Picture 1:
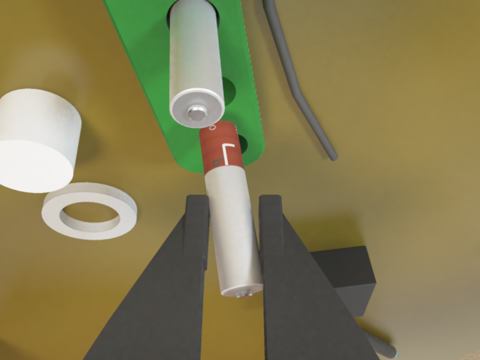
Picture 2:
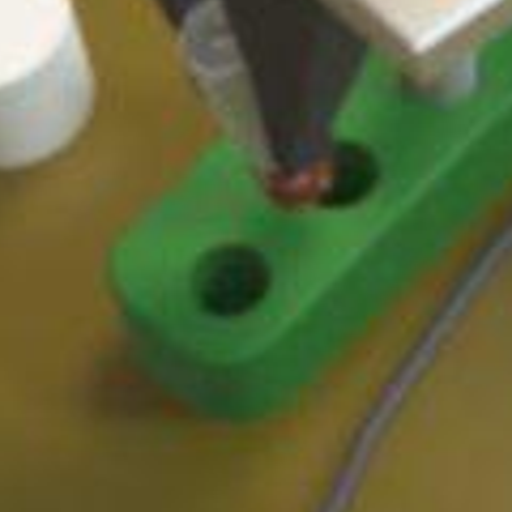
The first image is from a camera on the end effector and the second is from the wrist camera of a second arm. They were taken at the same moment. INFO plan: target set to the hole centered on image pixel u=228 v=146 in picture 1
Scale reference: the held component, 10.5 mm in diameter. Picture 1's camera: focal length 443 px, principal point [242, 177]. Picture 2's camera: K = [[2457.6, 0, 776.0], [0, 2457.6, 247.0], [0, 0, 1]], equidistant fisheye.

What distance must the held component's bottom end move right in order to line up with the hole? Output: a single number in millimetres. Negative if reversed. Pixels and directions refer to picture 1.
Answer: +2.7

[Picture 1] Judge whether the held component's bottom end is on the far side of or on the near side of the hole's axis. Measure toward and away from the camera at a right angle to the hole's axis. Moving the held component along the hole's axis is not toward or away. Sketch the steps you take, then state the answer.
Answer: Picture 1: tip at [217, 130], hole at [228, 146]
Picture 2: tip at [295, 175], hole at [229, 279]
Let g be the gap along the axis, d the offset away from picture 1's camera, and s the offset to the right in picture 1
s ≈ -2.7 mm
In picture 1 it looks -4.6 mm out along the axis: 0.76 g + 0.65 d + 0.01 s = -4.6
In picture 2 it looks 12.8 mm across the axis (right is positive): -0.9 d + 0.43 s = 12.8
Solving: g = 7.2 mm, d = -15.5 mm
Final answer: near side

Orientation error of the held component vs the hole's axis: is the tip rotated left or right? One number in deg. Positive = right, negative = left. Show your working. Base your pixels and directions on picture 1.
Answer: Tip at [217, 130]
30 mm back along its center line: [234, 234]
If it were straight, that would be at [225, 225]
The difference has a component of 8.3 px right
At about 4.2 px/mm, that's 8.3 / 4.2 = 2.0 mm
Its tail end leans asin(2.0 / 30) = 4° that way, so its tip points left
Final answer: -4

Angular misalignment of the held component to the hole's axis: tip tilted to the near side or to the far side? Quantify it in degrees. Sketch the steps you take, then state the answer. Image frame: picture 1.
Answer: Tip at [217, 130]
30 mm back along its center line: [234, 234]
If it were straight, that would be at [225, 225]
The difference has a component of 11.7 px to the far side
At about 2.1 px/mm, that's 11.7 / 2.1 = 5.6 mm
Its tail end leans asin(5.6 / 30) = 11° that way, so its tip points to the near side
Final answer: 11° to the near side
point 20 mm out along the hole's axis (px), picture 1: [233, 199]
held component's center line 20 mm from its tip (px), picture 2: [263, 115]
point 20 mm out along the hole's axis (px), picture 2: [208, 202]
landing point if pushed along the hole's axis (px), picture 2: [301, 203]
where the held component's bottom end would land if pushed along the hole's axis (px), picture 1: [216, 111]

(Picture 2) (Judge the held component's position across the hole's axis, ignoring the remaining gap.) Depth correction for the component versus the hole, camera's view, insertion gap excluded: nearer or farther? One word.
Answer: nearer

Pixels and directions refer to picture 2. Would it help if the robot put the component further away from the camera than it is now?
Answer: No
